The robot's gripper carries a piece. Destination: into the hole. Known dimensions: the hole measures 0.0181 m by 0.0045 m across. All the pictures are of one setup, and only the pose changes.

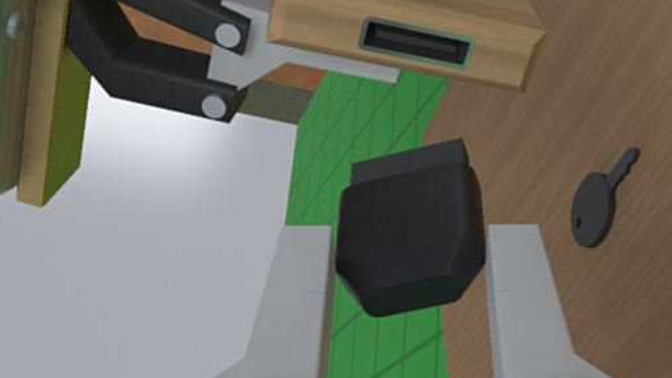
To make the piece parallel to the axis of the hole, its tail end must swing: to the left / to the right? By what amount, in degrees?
right, 8°

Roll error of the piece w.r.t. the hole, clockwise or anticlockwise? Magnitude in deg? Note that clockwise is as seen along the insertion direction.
anticlockwise, 32°

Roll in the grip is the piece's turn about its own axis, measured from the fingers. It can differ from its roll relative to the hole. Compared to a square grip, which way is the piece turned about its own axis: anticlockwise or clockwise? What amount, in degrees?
anticlockwise, 17°

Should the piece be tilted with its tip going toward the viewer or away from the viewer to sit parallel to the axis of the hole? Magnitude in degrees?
away, 9°

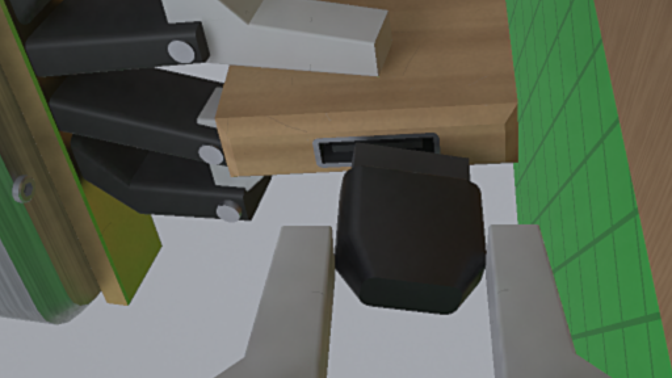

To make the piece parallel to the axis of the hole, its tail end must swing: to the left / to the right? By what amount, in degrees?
left, 1°

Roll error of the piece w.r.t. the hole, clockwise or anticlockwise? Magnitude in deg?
clockwise, 15°

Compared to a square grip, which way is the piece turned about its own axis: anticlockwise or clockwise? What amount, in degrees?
clockwise, 11°

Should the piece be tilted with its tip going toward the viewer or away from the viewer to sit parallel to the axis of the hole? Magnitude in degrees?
toward, 2°

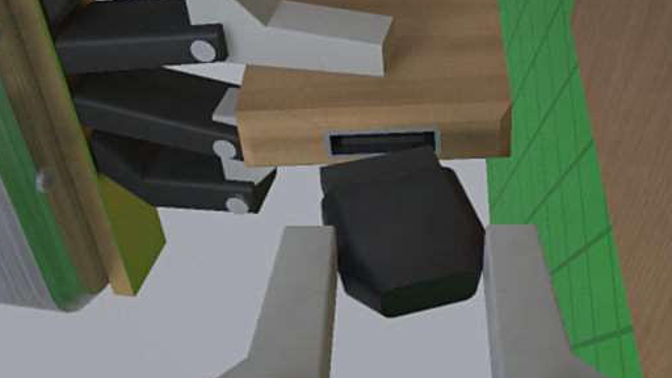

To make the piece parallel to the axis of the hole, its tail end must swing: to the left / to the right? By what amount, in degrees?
left, 16°

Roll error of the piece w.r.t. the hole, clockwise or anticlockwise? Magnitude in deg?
clockwise, 3°

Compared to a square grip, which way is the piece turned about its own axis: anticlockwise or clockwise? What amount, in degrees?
0°

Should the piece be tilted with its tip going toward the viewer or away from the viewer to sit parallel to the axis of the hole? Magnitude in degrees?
toward, 2°

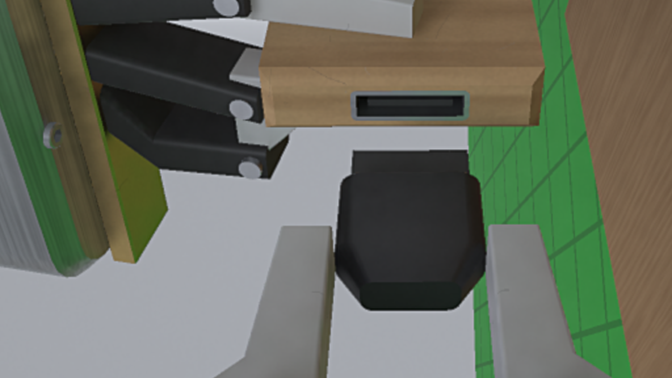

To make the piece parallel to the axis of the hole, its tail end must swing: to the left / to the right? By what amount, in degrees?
0°

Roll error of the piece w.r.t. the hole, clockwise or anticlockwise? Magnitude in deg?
0°

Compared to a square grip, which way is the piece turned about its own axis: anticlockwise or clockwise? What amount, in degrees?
0°

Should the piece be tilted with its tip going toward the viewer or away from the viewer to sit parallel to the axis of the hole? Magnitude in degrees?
0°

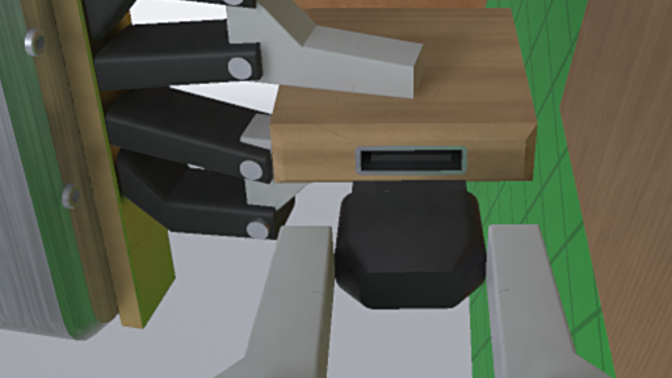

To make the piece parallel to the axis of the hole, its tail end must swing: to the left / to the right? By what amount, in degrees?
0°

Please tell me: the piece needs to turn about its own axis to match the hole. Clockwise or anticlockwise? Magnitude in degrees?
0°

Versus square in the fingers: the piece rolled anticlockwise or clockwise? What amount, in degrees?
0°

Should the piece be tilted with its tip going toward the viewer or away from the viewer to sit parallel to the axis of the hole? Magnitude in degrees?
toward, 8°

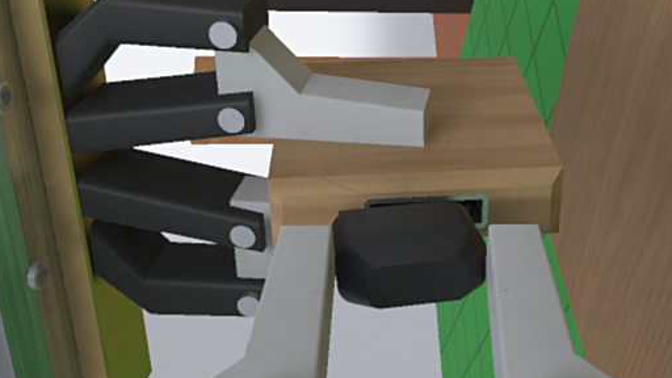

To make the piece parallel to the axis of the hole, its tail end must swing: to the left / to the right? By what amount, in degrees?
left, 5°

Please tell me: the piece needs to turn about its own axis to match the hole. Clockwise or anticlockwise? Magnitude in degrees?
clockwise, 2°

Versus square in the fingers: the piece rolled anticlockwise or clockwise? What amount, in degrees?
anticlockwise, 3°

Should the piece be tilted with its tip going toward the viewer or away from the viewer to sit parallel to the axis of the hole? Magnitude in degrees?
toward, 13°

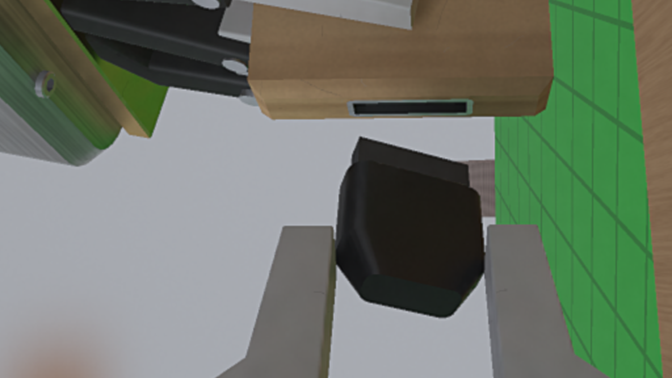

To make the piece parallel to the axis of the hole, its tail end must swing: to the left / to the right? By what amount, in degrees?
0°

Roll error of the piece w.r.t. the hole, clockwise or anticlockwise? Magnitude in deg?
clockwise, 21°

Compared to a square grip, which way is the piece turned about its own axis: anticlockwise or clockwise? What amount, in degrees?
clockwise, 19°

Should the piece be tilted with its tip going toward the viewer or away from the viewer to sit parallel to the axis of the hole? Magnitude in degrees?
toward, 28°

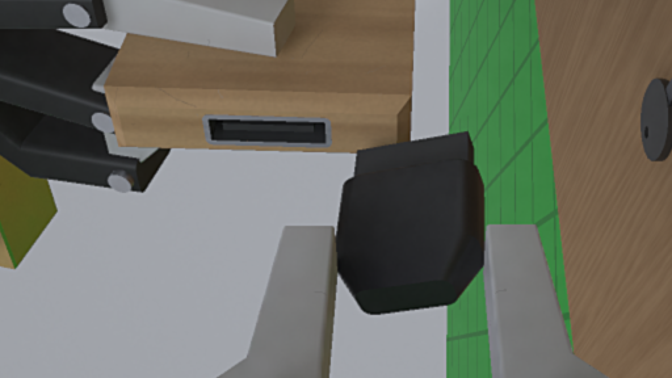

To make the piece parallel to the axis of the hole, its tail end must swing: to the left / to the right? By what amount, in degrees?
right, 1°

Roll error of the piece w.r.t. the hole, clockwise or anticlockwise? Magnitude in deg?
anticlockwise, 17°

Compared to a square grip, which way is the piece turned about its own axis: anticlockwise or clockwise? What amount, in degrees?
anticlockwise, 16°

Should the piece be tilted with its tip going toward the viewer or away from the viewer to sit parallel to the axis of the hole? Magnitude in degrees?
away, 3°
